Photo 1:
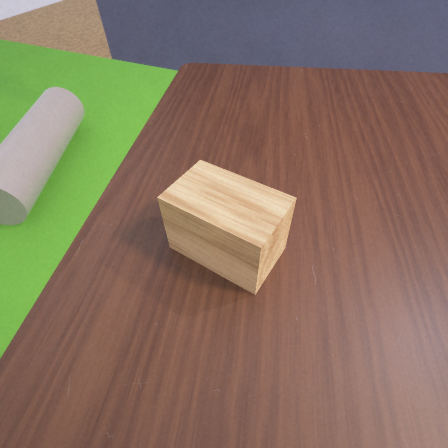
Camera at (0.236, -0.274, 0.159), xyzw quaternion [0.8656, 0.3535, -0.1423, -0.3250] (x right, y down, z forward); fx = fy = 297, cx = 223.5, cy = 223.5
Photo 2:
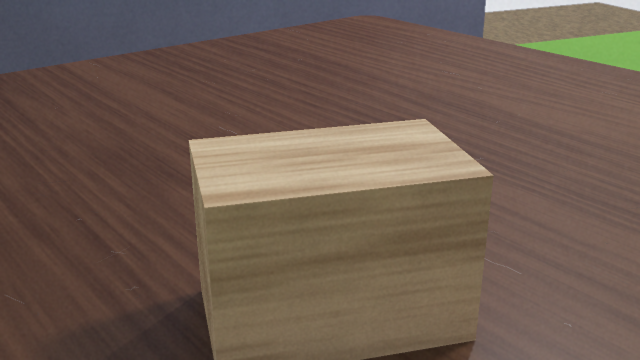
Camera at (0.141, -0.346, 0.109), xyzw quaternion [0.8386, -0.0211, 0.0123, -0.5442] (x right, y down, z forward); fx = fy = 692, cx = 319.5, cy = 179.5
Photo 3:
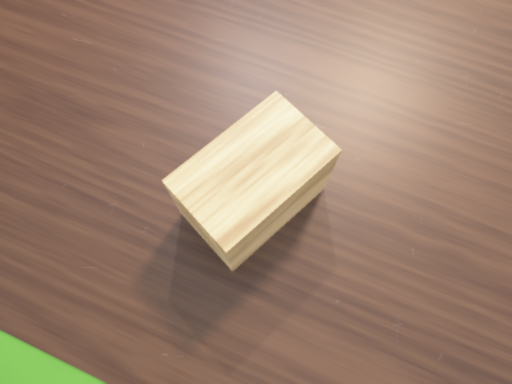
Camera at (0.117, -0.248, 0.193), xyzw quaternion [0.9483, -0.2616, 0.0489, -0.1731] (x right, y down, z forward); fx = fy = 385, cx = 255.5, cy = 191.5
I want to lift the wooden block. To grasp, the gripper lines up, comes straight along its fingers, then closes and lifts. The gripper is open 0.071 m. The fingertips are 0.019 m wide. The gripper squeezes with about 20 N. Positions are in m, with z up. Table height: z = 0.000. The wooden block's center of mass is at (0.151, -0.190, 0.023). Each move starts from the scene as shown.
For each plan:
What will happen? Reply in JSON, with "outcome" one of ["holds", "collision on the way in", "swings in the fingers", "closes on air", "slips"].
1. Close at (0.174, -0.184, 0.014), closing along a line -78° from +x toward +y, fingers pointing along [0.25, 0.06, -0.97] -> {"outcome": "holds"}
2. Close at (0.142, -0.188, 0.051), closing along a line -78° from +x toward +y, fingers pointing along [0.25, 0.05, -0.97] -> {"outcome": "closes on air"}
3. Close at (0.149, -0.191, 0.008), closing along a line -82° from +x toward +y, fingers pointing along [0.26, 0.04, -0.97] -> {"outcome": "holds"}
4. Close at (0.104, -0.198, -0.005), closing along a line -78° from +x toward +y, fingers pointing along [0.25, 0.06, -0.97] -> {"outcome": "collision on the way in"}
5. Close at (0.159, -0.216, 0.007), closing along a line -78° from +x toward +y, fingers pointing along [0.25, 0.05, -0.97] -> {"outcome": "collision on the way in"}
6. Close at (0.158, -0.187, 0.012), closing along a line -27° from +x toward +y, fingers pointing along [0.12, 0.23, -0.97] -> {"outcome": "collision on the way in"}
